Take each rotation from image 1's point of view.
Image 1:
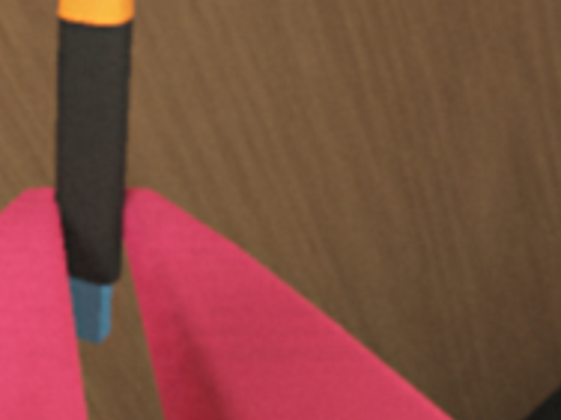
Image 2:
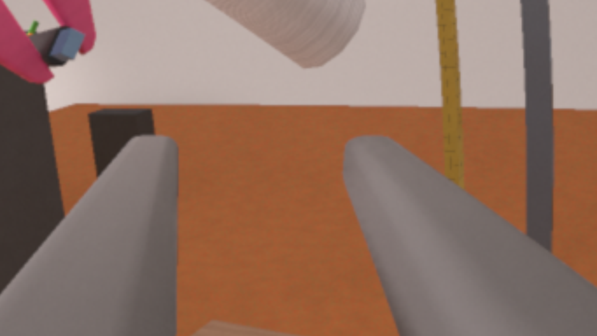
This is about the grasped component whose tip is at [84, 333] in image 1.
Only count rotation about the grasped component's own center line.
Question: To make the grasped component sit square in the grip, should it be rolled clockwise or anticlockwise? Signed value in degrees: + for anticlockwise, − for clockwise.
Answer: +29.8
